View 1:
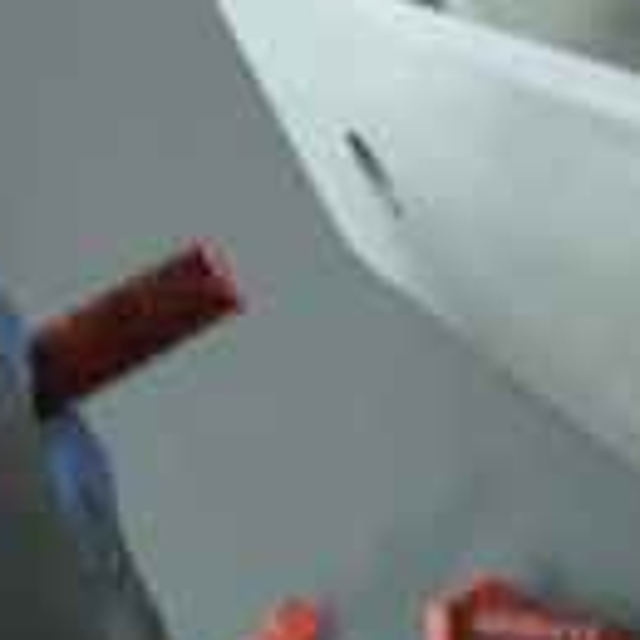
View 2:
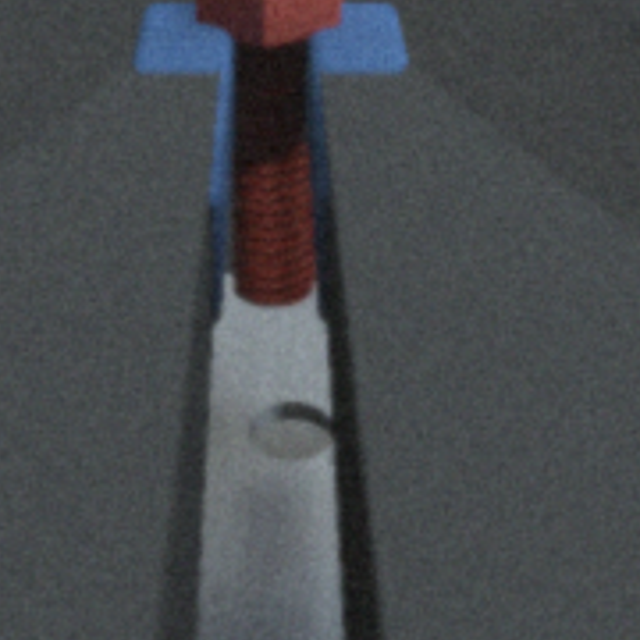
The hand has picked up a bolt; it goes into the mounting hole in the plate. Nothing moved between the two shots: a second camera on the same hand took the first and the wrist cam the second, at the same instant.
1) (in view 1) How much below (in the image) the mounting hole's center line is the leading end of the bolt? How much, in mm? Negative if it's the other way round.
+0.4

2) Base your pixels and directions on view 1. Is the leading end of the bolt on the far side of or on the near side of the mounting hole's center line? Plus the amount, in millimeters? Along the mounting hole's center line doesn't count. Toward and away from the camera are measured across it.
Far side, 4.2 mm

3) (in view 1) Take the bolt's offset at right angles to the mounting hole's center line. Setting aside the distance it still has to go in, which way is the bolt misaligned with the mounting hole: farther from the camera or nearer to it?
Farther

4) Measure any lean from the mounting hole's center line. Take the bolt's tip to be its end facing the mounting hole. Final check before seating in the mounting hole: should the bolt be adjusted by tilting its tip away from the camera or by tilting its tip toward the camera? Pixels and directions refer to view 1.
It should be adjusted by tilting its tip 8.5° away from the camera.
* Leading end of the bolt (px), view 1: (225, 272)
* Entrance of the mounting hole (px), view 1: (375, 174)
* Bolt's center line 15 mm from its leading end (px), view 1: (71, 359)
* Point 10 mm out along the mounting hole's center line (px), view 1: (268, 240)
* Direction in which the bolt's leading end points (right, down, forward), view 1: [0.85, -0.48, -0.22]
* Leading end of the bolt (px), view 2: (273, 289)
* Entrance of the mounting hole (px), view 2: (291, 430)
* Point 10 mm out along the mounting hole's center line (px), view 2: (291, 348)
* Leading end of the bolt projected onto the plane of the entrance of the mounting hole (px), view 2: (274, 404)
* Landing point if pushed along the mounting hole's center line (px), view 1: (368, 183)
